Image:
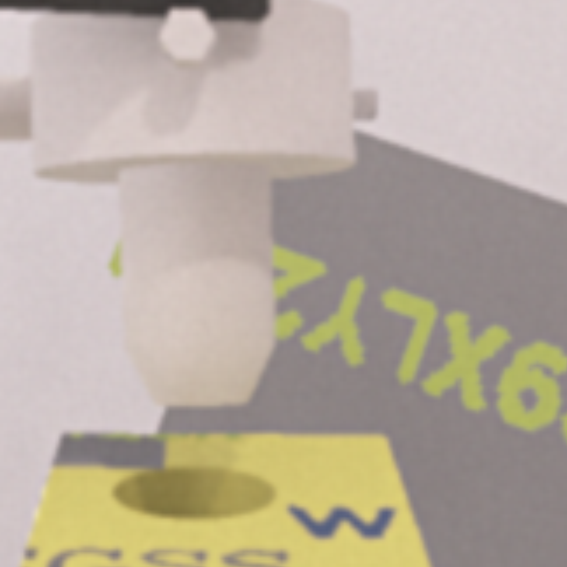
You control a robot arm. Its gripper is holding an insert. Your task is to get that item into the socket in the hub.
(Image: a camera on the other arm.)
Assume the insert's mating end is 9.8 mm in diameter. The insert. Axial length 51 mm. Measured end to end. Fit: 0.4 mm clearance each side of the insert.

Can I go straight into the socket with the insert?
No. Tilt the insert's back end 2 deg right and 13 deg towards the camera, pivoting on its leading end. Shift the insert 2.0 mm towards the camera. Then guide it straight in.
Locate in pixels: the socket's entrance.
(194, 491)
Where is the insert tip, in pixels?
(201, 403)
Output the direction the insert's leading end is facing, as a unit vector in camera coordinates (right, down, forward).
[0.03, 1.00, -0.01]
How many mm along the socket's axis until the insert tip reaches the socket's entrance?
5.3 mm
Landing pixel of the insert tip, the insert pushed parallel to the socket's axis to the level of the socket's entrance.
(200, 482)
